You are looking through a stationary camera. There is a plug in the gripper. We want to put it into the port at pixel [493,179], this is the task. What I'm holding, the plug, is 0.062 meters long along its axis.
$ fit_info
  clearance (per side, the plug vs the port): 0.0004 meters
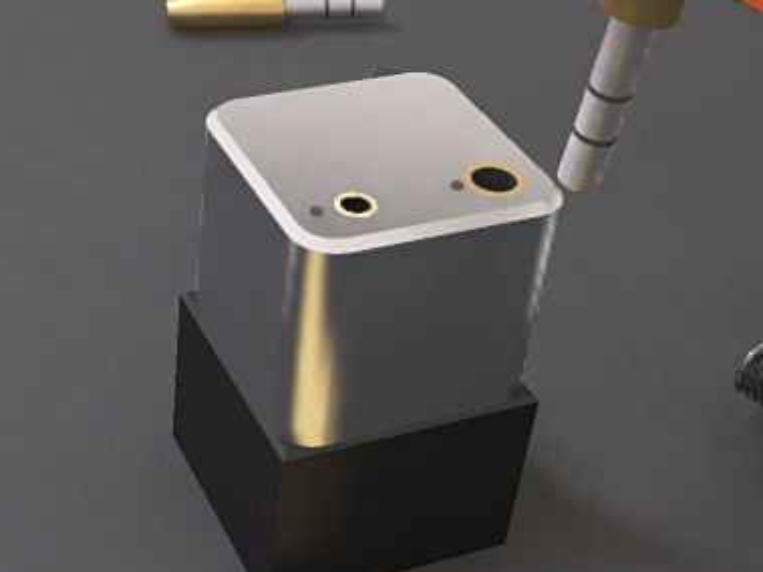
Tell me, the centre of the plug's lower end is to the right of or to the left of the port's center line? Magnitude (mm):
12.0 mm right
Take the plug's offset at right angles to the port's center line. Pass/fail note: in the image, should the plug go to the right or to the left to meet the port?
To the left
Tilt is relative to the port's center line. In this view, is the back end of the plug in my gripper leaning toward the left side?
No
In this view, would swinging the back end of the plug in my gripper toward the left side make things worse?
No
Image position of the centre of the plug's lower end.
(576, 183)
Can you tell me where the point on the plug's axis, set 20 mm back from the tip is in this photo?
(617, 70)
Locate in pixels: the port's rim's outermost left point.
(470, 175)
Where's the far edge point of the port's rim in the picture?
(496, 168)
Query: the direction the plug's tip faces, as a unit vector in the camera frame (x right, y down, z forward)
[-0.12, 0.76, 0.64]
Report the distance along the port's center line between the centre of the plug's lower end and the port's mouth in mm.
1.6 mm
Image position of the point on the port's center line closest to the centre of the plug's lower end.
(495, 170)
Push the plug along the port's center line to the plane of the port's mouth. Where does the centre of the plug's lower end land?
(574, 193)
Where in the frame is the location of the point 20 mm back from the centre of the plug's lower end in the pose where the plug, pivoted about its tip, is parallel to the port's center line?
(604, 64)
